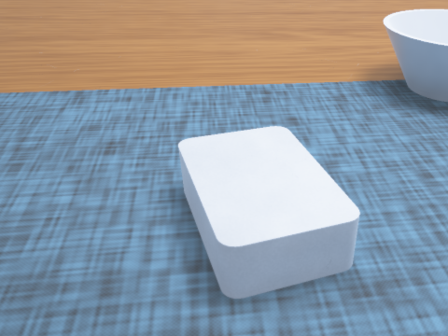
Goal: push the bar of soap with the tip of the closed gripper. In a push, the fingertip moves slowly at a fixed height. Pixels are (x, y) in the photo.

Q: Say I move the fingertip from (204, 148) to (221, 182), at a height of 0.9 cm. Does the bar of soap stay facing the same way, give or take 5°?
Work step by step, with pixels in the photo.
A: In the photo, it goes mostly down.
The center of mass is at (259, 198). Projected to the push's height, it's at (260, 205).
The push's line passes left of the center of mass.
Pushing down, left of the center of mass, turns it counterclockwise.
Answer: No
